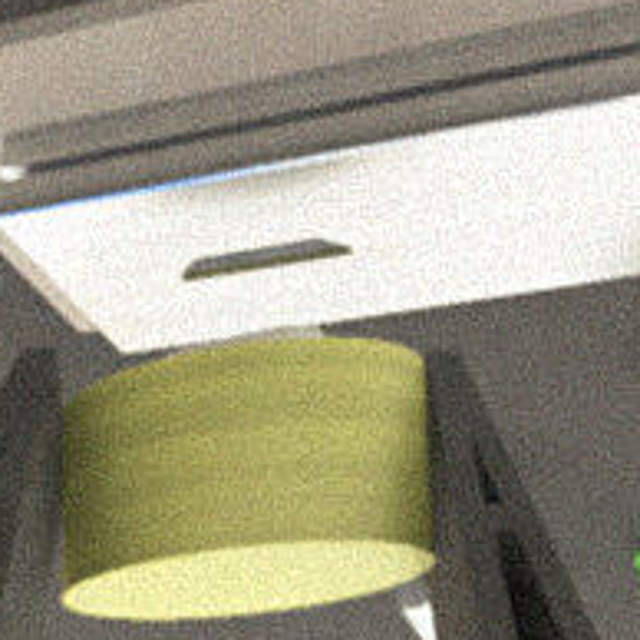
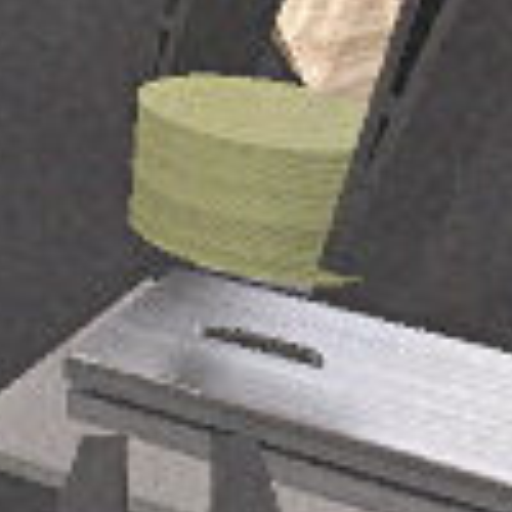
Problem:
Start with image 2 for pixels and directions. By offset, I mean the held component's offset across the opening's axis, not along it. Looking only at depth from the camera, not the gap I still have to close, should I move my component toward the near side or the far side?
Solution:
Toward the near side.
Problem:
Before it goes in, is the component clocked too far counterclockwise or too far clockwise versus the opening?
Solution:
counterclockwise
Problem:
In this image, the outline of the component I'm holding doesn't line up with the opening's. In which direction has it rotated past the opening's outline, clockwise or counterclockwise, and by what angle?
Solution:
Counterclockwise, 4.1°.
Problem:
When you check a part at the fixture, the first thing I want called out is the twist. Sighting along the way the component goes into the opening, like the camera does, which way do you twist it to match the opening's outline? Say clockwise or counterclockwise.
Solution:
clockwise
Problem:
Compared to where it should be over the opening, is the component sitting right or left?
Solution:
left
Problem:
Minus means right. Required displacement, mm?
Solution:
-2.0 mm
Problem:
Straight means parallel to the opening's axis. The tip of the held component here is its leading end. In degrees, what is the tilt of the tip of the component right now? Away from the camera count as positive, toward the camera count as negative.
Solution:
+1.8°
